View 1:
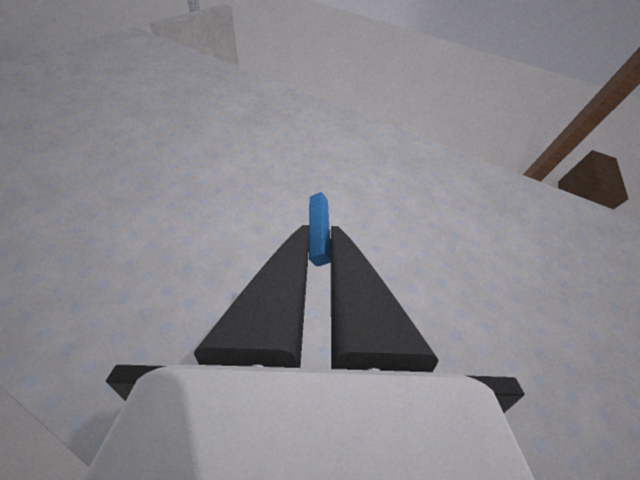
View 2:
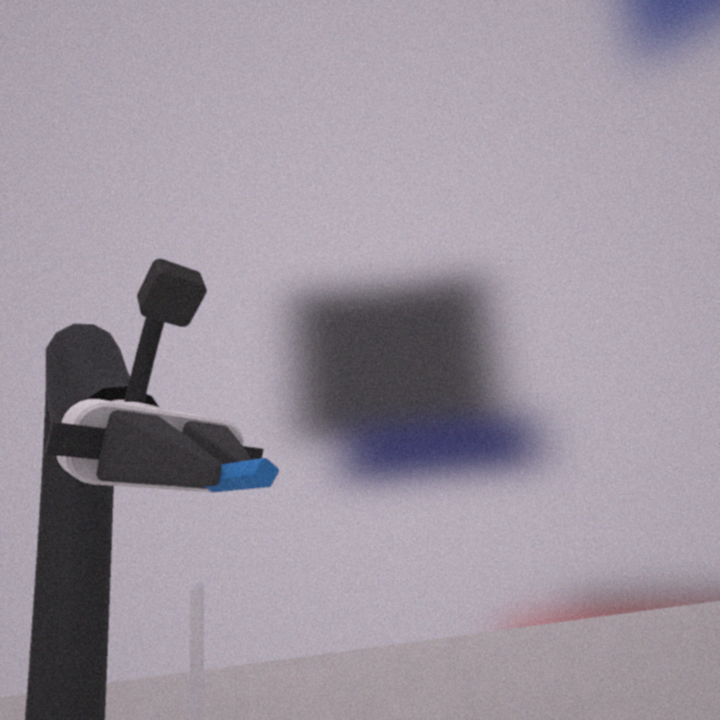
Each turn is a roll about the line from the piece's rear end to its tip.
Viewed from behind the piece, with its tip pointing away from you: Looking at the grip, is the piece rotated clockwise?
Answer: no
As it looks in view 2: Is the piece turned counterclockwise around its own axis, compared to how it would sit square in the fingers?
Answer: no
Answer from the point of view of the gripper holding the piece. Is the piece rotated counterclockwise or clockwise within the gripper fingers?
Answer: counterclockwise
